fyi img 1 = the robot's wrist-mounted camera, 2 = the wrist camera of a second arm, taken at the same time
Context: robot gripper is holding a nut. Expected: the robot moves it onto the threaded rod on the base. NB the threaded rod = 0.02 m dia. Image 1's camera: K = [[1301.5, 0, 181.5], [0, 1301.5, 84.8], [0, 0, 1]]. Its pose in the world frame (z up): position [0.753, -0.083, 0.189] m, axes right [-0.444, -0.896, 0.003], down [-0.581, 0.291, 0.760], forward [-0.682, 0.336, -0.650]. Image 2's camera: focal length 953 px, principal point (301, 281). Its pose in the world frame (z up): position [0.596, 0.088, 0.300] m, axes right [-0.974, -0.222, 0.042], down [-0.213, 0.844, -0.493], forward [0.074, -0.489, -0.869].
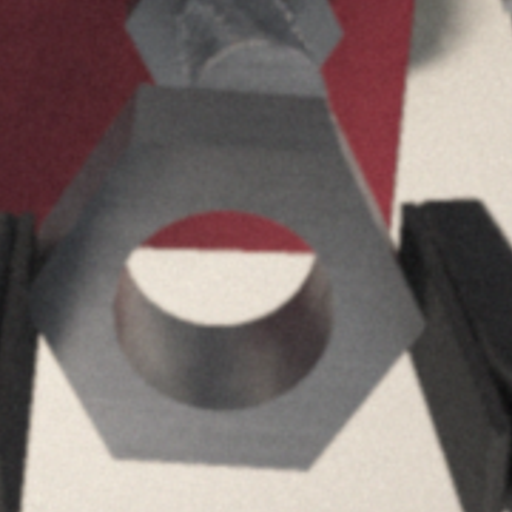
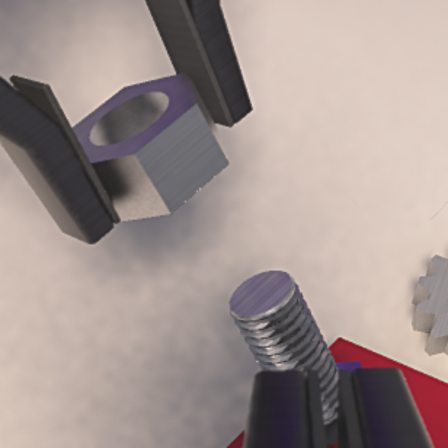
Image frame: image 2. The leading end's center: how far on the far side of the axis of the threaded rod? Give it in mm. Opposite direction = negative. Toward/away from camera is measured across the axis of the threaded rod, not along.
-3.2

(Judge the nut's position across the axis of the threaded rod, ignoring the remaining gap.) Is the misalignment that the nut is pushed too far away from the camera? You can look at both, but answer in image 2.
No

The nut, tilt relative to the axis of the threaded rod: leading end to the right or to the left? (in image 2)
Right

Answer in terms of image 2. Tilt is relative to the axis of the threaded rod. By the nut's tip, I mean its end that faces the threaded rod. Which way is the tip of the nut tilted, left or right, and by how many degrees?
Right, 2 degrees

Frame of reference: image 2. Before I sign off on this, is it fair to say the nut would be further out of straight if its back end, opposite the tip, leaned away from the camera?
No
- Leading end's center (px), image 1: (219, 236)
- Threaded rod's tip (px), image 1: (258, 108)
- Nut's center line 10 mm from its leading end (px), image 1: (221, 279)
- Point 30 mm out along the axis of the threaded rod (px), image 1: (283, 188)
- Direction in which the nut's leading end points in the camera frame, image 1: [0.00, -0.30, 0.95]
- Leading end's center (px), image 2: (163, 176)
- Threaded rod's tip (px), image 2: (260, 292)
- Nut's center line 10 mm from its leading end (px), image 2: (143, 142)
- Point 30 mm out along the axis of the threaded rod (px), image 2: (214, 204)
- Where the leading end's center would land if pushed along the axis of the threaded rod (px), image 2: (238, 312)
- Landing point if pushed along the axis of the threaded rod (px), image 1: (198, 105)

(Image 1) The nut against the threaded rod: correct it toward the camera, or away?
away

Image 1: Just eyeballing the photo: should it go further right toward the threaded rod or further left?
It should go further right.

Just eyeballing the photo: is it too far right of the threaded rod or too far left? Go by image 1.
It's too far left.
